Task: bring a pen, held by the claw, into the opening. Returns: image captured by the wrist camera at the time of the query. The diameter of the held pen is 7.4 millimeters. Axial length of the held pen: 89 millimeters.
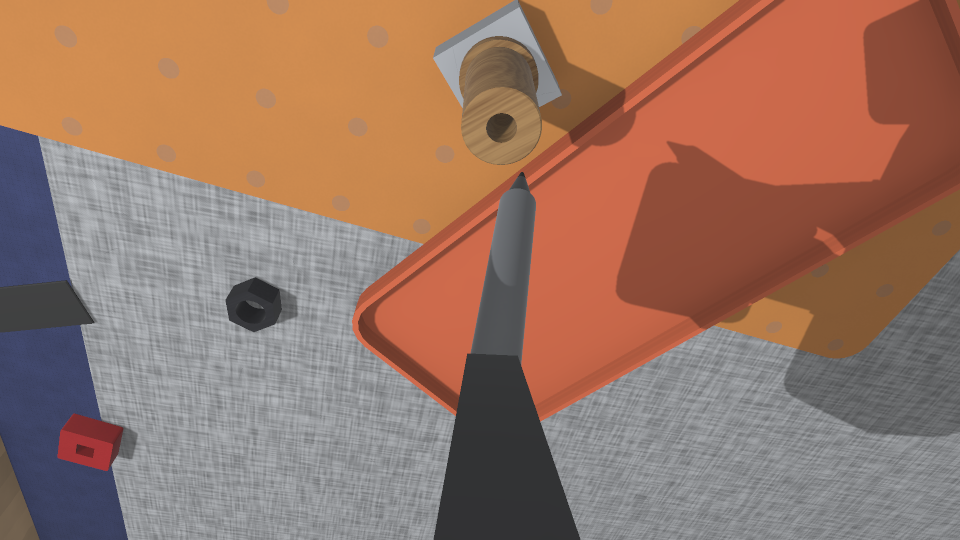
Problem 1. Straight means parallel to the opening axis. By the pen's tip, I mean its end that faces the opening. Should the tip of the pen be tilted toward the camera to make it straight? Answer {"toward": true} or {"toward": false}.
{"toward": false}
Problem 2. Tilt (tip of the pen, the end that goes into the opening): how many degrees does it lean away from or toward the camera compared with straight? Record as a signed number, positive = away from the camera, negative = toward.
-2°
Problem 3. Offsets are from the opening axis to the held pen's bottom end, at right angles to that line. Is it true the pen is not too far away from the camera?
No
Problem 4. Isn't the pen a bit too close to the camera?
No
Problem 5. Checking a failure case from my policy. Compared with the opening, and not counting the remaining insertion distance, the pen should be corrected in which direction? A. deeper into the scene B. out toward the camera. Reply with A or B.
B
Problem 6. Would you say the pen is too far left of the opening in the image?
No
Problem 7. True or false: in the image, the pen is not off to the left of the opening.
True
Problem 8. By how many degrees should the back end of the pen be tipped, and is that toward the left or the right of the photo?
7°, toward the right.
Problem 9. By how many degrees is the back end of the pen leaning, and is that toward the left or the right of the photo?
7°, toward the left.
